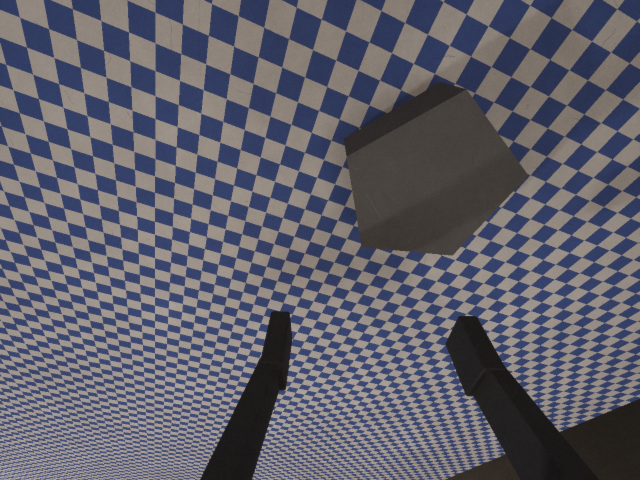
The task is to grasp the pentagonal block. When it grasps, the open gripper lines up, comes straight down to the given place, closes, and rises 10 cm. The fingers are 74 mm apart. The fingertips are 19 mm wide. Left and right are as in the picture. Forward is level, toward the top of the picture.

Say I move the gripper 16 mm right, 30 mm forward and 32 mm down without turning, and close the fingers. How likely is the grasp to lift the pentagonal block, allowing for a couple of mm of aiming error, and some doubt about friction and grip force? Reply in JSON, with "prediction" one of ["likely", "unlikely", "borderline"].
{"prediction": "likely"}

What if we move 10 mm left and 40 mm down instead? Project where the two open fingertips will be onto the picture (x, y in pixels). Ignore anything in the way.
(281, 269) and (408, 271)

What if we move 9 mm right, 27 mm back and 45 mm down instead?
(314, 294) and (426, 296)

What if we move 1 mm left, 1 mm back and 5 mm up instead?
(288, 336) and (452, 341)

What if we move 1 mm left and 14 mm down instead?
(292, 302) and (438, 306)

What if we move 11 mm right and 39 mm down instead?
(317, 270) and (445, 273)

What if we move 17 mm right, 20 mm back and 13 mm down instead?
(327, 329) and (463, 333)

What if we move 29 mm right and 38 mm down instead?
(349, 272) and (477, 275)
